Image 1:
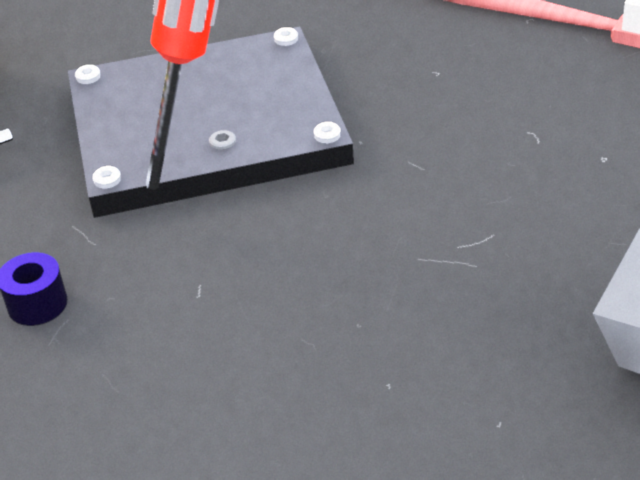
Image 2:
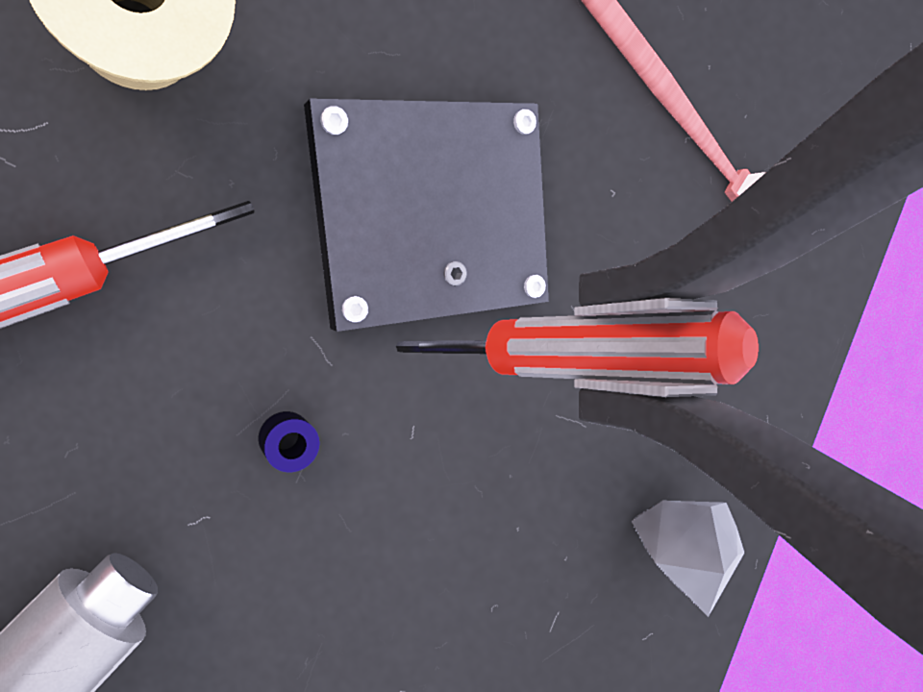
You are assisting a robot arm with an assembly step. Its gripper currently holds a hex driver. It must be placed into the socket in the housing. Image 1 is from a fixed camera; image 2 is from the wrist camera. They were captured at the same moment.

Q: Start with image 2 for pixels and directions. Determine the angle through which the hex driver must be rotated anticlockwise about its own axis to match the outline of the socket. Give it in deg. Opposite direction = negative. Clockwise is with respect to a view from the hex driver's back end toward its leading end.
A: 18

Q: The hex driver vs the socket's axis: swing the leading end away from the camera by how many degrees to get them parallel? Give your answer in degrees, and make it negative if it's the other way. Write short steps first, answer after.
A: If it were straight, the hex driver would be seen about 22° from end-on
It's seen about 39° from end-on
Its back end leans 39 - 22 = 17° further from the camera, so its leading end points nearer to the camera
Answer: 17

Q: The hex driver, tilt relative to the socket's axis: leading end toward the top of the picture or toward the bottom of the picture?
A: down

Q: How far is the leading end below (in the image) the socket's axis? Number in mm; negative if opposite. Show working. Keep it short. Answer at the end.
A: Leading end at [399, 346], socket at [456, 273]
Gap along the axis ≈ 2.9 mm
Pushed straight in, it lands at [396, 345]
Its miss has a component of 81.3 px toward the bottom of the picture
Scale that way ≈ 3.46 px/mm
Offset = 81.3 / 3.46 = 23.5 mm
Answer: 23.5

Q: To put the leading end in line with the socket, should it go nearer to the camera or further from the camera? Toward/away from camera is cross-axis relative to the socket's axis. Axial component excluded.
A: further
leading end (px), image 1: [152, 186]
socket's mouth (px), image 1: [222, 137]
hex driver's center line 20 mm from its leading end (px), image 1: [165, 117]
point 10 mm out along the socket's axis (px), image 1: [217, 106]
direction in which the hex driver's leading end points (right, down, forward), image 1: [-0.23, 0.81, 0.53]
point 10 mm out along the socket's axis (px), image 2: [472, 274]
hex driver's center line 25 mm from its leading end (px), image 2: [462, 347]
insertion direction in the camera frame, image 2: [-0.45, -0.12, 0.88]
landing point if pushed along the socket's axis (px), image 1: [153, 195]

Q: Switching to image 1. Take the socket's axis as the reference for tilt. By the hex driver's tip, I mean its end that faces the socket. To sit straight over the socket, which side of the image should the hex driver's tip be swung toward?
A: Right

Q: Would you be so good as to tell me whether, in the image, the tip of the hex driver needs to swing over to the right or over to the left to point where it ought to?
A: It needs to swing 18° over to the right.
